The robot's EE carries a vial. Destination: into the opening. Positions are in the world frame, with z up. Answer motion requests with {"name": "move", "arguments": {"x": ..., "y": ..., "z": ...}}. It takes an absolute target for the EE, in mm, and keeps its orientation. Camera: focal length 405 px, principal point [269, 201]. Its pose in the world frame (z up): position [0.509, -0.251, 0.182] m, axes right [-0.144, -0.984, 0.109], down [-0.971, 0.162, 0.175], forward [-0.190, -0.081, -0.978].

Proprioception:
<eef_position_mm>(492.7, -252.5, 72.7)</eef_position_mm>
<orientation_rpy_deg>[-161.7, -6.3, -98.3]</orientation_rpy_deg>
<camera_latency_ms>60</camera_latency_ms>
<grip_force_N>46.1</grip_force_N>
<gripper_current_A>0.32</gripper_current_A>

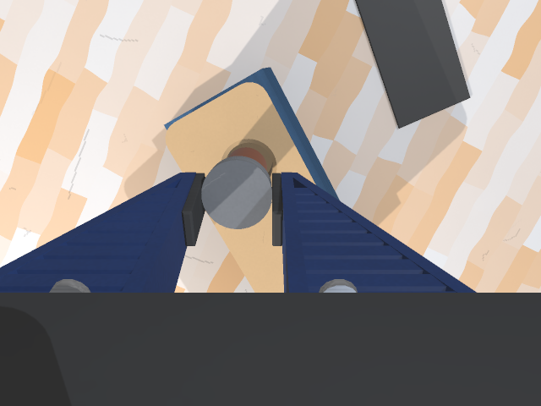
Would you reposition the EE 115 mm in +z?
{"name": "move", "arguments": {"x": 492.7, "y": -252.5, "z": 187.7}}
